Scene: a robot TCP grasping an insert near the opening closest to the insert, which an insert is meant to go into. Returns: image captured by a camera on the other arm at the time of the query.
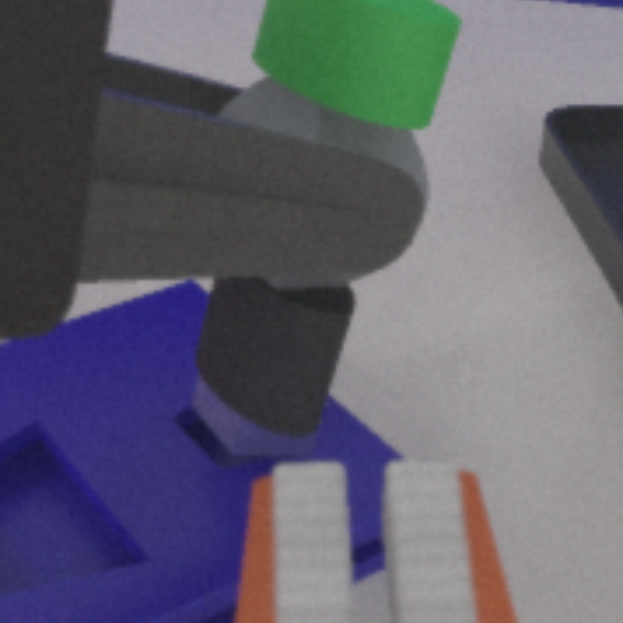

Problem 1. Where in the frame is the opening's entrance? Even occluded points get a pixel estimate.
(235,427)
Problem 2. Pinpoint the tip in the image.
(244,427)
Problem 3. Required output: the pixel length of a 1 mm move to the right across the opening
5.4
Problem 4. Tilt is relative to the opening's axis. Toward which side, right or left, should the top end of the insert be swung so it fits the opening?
left
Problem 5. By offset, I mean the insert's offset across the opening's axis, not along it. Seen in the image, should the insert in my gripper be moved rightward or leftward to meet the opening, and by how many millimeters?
Leftward, 1.7 mm
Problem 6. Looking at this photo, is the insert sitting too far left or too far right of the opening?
It's sitting too far right.
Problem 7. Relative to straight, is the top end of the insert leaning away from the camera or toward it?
It leans 6 degrees away from the camera.
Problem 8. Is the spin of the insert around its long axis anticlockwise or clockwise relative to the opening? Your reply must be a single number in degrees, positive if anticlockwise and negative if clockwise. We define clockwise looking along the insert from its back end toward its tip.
-3
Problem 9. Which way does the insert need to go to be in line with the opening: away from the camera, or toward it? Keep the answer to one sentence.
It needs to go away from the camera.
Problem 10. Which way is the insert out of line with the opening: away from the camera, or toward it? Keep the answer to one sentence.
It is out of line toward the camera.
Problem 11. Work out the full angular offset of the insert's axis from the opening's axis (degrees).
15
